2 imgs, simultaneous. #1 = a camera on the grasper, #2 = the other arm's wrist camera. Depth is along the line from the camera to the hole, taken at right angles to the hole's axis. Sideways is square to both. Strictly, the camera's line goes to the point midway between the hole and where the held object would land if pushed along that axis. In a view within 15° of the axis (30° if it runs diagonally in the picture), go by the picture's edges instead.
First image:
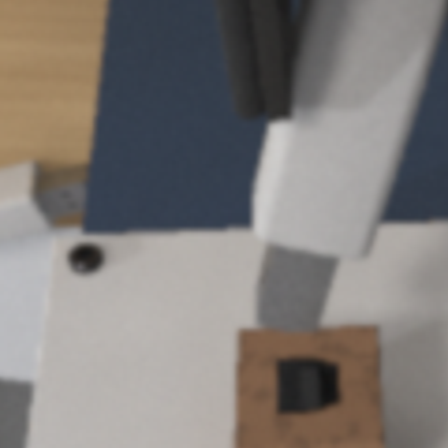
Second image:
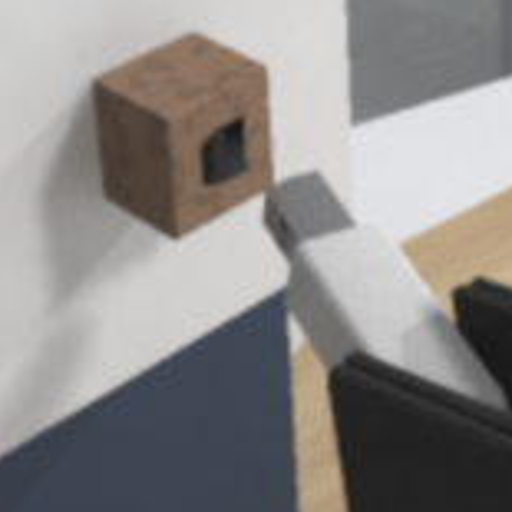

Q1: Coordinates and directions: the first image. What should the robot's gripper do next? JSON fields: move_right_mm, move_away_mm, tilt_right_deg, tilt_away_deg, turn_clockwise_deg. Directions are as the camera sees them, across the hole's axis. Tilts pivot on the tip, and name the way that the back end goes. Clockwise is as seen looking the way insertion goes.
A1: {"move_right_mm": 1.7, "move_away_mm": -3.2, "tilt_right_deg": -18, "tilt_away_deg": -12, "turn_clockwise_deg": -1}
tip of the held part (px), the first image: (286, 311)
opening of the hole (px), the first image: (308, 384)
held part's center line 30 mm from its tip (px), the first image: (353, 71)
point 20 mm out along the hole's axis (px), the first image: (297, 273)
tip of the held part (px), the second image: (288, 197)
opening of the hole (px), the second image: (223, 154)
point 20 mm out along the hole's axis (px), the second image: (332, 213)
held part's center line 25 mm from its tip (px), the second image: (382, 338)
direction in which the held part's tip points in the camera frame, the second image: [-0.39, -0.55, 0.74]
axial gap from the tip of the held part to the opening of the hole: 10 mm
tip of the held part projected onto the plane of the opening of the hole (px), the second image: (235, 169)
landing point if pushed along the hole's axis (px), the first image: (292, 365)
